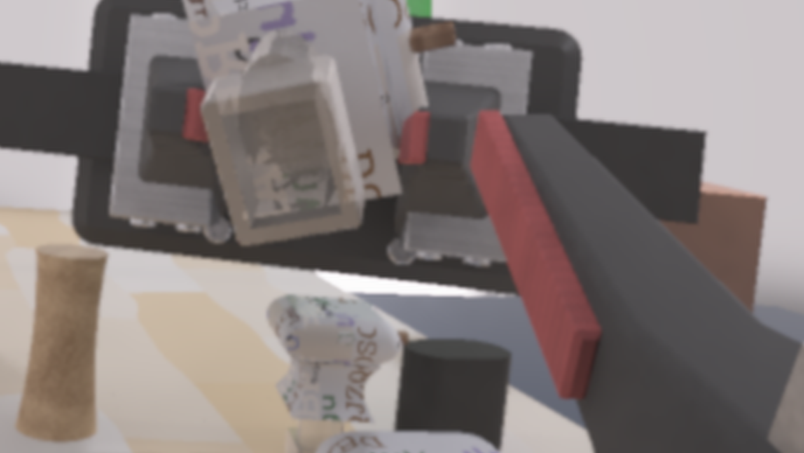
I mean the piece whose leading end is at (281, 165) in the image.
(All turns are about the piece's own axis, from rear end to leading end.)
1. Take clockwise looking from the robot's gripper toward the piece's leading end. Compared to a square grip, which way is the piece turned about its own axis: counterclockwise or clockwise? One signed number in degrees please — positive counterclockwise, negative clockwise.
-18

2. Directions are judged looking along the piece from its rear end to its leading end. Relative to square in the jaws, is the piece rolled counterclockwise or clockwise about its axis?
clockwise

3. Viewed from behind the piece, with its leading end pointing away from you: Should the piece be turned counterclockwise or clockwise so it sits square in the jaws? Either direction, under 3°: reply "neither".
counterclockwise

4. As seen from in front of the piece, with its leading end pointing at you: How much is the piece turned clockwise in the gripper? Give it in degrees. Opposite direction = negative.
-18
